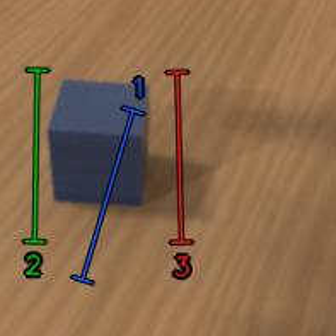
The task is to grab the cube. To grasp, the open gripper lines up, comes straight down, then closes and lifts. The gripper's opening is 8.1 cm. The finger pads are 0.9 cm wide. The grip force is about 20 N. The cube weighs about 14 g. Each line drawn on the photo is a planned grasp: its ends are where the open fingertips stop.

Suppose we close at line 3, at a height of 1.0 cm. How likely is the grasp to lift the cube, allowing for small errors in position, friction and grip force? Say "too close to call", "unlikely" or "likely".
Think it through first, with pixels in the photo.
Open fingertips: (177, 72) and (181, 242)
Way in: clear.
Between the pads: nothing. They close 0.5 cm to the side of it.
Answer: unlikely
